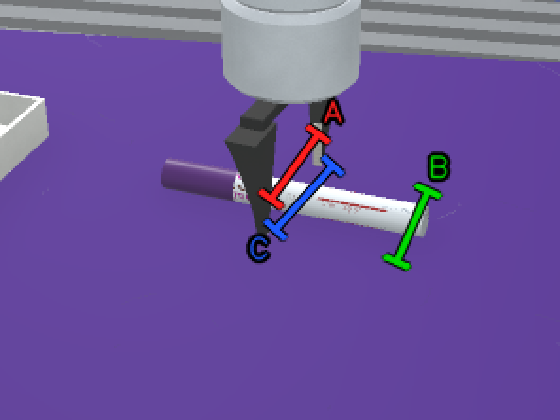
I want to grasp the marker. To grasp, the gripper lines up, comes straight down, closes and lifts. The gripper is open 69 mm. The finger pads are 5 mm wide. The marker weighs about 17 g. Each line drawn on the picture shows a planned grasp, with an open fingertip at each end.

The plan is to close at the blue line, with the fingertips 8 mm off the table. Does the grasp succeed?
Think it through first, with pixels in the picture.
Open fingertips: [275, 229] and [332, 165]
Way in: clear.
The fingers overlap it by 8 mm from their tips.
Width at the pads: 15 mm
Once gripped, the pads press on it about 10° from head-on.
Weight: about 17 g
Center of mass: [292, 196], 6 mm horizontally from the middle of where it's gripped
The pads can hold that.
Answer: Yes.
